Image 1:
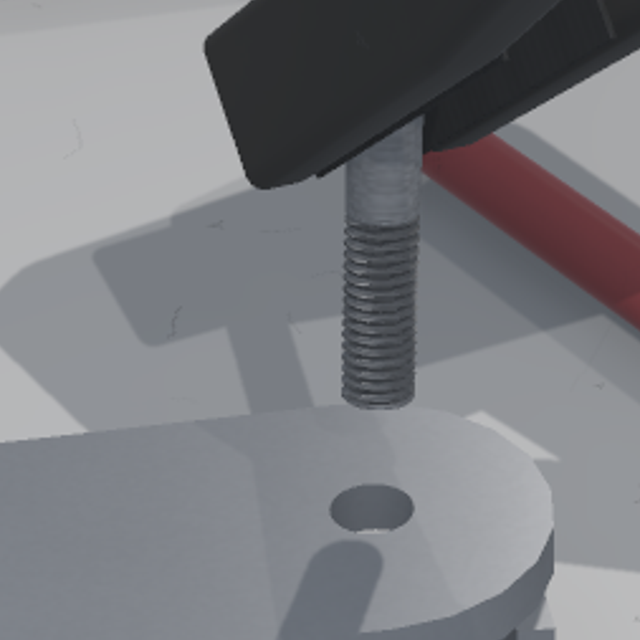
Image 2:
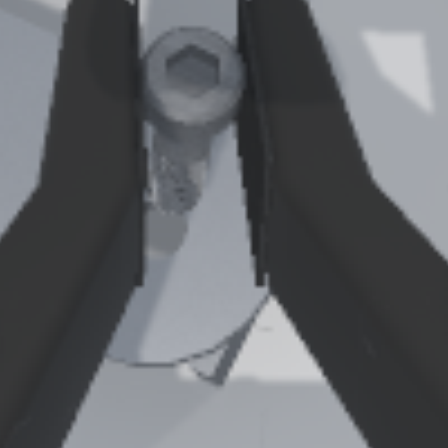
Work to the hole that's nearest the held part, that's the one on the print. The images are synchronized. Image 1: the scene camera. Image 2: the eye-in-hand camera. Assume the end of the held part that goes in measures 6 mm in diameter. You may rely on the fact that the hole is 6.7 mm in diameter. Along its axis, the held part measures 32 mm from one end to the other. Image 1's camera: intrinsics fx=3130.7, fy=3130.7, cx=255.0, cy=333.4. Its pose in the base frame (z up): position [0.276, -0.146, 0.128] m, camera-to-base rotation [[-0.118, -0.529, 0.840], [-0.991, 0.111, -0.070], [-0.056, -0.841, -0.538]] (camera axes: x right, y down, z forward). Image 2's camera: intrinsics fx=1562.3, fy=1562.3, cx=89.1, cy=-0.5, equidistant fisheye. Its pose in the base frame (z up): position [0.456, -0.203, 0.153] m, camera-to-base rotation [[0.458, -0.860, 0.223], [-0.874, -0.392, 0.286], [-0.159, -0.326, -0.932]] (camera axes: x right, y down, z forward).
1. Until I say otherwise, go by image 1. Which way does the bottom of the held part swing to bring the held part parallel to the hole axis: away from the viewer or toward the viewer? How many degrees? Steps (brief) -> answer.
If it were straight, the held part would be seen about 56° from end-on
It's seen about 67° from end-on
Its upper end leans 67 - 56 = 11° away from the viewer, so its bottom points toward the viewer
Answer: Away, 11°

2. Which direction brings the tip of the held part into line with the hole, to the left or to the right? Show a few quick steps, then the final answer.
Bottom at (377, 396), hole at (371, 508)
Gap along the axis ≈ 8.2 mm
Pushed straight in, it lands at (381, 481)
Its miss has a component of 10.7 px to the right
Scale that way ≈ 12.53 px/mm
Offset = 10.7 / 12.53 = 0.9 mm
Answer: Left

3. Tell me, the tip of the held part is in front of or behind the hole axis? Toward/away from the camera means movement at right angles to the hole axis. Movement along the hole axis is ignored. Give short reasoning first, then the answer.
Image 1: bottom at (377, 396), hole at (371, 508)
Image 2: bottom at (174, 189), hole at (157, 228)
Let g be the gap along the axis, d the offset away from image 1's camera, and s the offset to the right in image 1
s ≈ 0.9 mm
In image 1 it looks 8.8 mm out along the axis: 0.81 g + 0.59 d = 8.8
In image 2 it looks 3.8 mm across the axis (right is positive): 0.91 d + 0.41 s = 3.8
Solving: g = 8.1 mm, d = 3.8 mm
Answer: Behind
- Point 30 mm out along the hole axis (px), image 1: (357, 180)
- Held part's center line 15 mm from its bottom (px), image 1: (382, 217)
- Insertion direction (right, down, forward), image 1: [0.06, 0.84, 0.54]
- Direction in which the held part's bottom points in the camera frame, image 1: [-0.01, 0.93, 0.37]
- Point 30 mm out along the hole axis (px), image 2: (119, 168)
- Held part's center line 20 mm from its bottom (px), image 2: (185, 120)
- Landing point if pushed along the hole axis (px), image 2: (182, 205)

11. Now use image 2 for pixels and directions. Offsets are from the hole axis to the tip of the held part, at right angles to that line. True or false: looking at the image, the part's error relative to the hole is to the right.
True

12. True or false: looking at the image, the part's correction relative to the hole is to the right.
False
